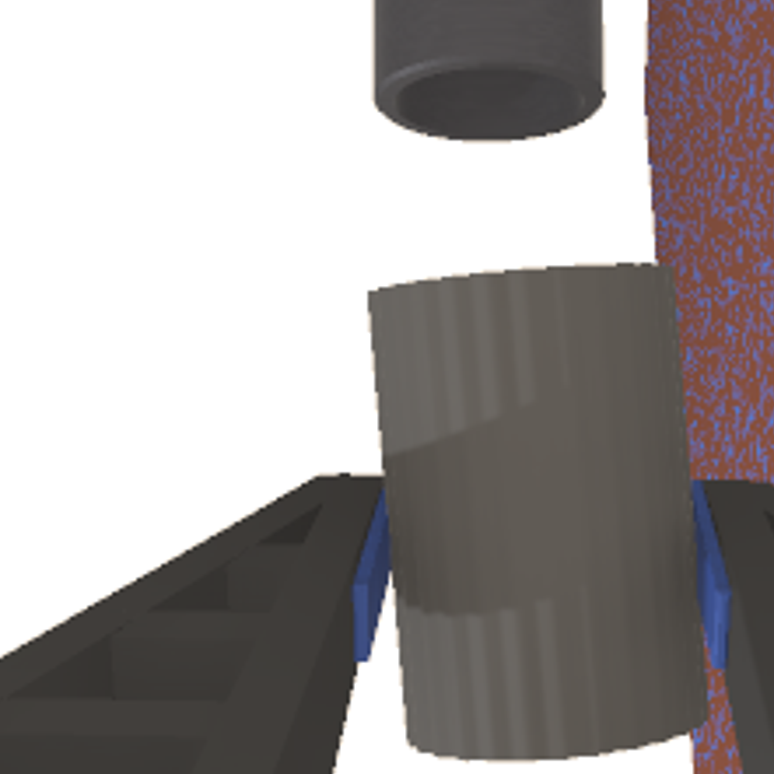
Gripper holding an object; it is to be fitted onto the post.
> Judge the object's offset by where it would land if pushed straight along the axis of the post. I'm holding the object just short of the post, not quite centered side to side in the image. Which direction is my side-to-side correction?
Leftward.

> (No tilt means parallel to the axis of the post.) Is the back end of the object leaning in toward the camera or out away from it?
away

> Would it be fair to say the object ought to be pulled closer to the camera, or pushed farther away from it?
pulled

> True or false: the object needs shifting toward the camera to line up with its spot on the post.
True

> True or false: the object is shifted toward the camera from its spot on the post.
False

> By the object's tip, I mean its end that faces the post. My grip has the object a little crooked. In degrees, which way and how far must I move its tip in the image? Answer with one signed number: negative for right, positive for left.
-4°

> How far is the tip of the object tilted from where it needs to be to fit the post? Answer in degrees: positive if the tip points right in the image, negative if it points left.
-4°

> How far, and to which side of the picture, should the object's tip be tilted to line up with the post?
4° to the right
